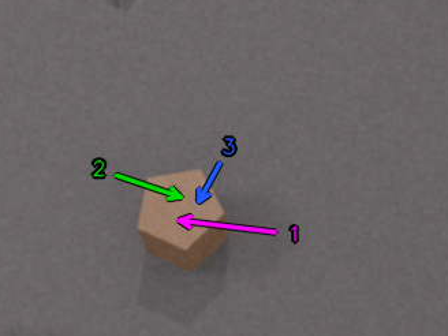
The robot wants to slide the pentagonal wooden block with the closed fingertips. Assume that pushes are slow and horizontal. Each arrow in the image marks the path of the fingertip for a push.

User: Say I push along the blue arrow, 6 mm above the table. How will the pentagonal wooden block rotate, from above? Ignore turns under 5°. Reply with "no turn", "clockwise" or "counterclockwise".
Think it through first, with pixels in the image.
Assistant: The push goes from (219, 163) to (198, 201).
In the image, it goes mostly down.
The center of mass is at (182, 219). Projected to the push's height, it's at (184, 227).
The push's line passes through the center of mass.
Pushing down, through the center of mass, slides it with almost no turn.
Answer: no turn
